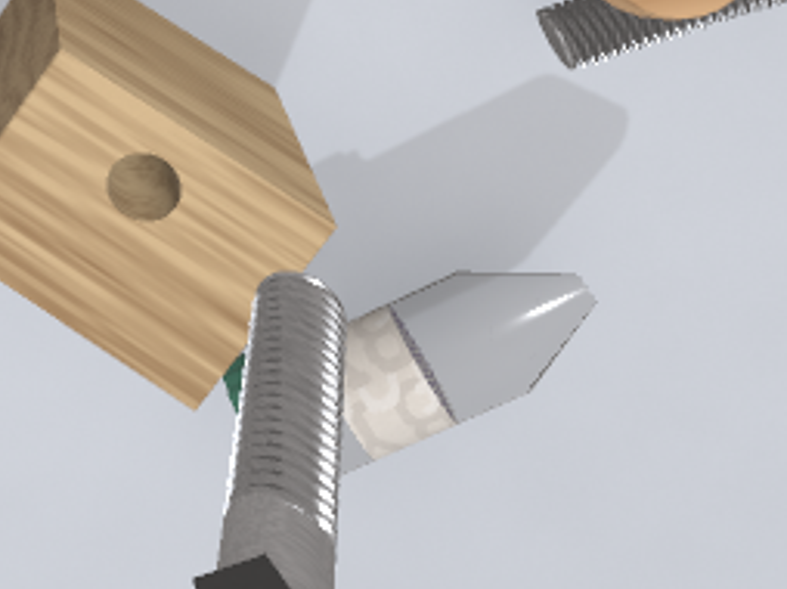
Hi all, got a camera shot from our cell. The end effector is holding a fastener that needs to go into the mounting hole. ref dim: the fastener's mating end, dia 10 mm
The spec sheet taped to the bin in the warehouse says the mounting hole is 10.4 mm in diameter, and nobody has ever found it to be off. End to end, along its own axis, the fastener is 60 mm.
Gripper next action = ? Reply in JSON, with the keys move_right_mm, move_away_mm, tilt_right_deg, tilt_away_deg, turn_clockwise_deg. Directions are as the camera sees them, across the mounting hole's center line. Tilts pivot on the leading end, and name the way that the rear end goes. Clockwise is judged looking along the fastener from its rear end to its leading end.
{"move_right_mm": -14.8, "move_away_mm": 3.5, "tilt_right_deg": 17, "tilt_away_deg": -1, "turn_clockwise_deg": 0}

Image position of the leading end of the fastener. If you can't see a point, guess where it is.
(300, 307)

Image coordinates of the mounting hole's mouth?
(143, 187)

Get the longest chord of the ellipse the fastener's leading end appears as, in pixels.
97 px

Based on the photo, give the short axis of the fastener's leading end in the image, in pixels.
68 px

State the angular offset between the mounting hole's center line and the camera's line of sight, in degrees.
31.3 deg

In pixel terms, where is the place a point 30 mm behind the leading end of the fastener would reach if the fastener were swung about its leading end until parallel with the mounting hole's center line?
(379, 527)

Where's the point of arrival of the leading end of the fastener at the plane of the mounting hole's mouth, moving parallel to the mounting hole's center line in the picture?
(241, 146)
